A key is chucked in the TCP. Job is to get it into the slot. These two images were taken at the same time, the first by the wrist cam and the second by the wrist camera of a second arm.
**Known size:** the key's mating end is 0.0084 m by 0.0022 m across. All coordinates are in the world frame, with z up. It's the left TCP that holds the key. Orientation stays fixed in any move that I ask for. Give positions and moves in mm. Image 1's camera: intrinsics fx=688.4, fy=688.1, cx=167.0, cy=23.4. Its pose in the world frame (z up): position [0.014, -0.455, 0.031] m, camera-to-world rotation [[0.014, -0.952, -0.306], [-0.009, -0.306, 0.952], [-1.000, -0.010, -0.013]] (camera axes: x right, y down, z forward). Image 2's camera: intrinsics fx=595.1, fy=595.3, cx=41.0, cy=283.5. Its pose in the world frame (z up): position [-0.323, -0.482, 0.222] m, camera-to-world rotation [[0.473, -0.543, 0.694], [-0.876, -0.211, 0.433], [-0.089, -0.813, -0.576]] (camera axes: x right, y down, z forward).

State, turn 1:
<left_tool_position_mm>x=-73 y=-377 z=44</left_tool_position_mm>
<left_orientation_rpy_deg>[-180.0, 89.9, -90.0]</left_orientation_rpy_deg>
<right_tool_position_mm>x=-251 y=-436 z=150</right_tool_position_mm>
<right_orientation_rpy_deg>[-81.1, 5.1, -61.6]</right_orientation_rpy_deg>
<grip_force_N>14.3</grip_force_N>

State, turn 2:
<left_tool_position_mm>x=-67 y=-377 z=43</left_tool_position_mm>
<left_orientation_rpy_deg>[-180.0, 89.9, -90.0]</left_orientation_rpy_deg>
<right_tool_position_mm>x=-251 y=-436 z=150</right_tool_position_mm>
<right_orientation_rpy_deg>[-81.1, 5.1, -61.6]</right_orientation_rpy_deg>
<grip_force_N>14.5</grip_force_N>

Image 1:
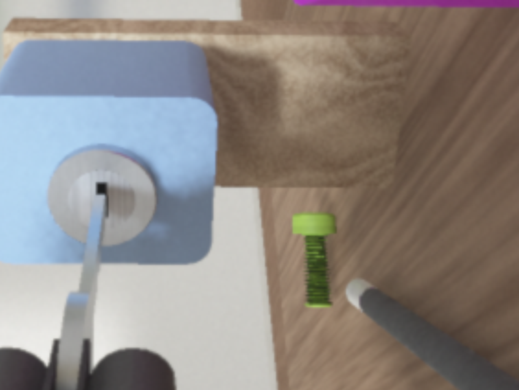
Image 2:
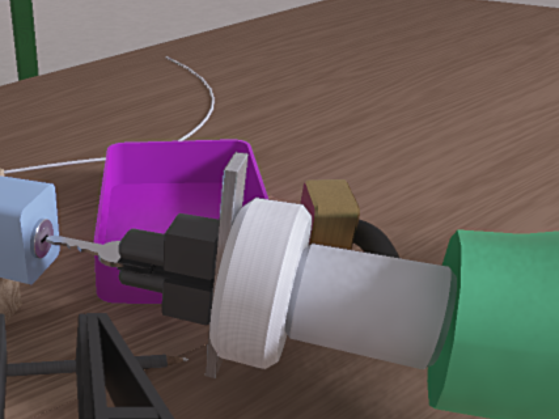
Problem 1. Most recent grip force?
14.5 N
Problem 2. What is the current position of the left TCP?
x=-67 y=-377 z=43
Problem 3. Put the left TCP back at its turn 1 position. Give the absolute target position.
x=-73 y=-377 z=44
